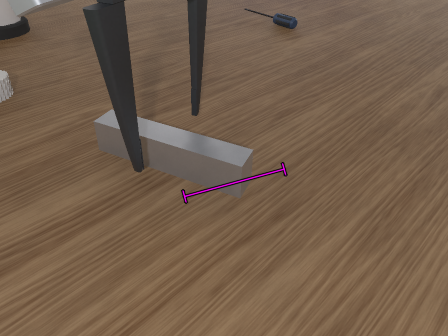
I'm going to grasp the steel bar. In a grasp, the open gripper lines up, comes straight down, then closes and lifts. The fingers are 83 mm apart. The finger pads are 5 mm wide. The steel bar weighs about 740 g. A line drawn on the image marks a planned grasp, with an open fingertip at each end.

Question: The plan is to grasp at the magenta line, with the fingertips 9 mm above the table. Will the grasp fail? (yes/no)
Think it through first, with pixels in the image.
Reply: Open fingertips: [184, 196] and [284, 169]
Way in: clear.
The fingers overlap it by 21 mm from their tips.
They meet a corner or a slope.
That's too steep for friction to hold.
Answer: yes
